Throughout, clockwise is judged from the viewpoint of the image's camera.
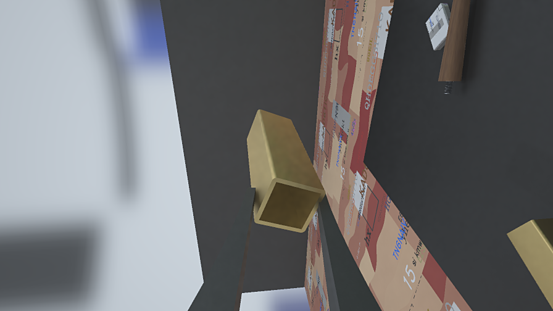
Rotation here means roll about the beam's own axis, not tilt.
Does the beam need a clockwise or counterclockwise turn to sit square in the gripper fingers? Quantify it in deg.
20° counterclockwise
